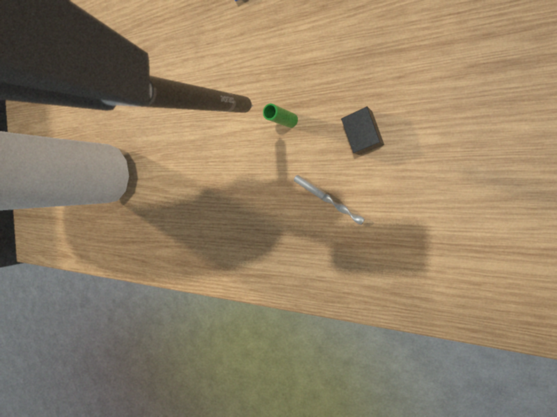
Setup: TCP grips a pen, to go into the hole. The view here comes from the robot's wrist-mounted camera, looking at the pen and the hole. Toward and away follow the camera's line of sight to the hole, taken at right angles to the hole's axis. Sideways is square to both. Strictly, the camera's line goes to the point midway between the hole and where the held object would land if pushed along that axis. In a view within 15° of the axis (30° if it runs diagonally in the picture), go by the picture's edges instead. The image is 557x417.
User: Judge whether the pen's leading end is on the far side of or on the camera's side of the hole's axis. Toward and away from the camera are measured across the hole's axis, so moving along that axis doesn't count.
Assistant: Camera's side

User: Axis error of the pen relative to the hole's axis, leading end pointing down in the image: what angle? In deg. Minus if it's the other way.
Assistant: -3.5

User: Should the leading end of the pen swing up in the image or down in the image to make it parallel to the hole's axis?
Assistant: Down

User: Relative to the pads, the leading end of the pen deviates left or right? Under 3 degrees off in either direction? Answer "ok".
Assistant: Left

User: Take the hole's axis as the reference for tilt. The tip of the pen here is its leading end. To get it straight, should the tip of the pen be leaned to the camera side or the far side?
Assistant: Lean it 16.7° to the camera side.

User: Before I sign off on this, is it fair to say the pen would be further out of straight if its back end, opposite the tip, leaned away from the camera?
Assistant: No

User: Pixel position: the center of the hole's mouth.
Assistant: [269, 111]

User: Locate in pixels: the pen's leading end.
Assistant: [252, 105]

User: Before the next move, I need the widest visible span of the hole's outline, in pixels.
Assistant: 14 px

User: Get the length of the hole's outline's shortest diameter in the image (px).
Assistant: 12 px

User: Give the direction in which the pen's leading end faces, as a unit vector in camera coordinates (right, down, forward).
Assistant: [0.22, -0.25, 0.94]

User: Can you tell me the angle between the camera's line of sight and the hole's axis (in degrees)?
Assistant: 29.3 degrees

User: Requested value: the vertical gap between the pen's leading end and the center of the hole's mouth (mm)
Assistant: 38.5 mm

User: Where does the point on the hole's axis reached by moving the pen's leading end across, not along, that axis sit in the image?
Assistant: [244, 101]
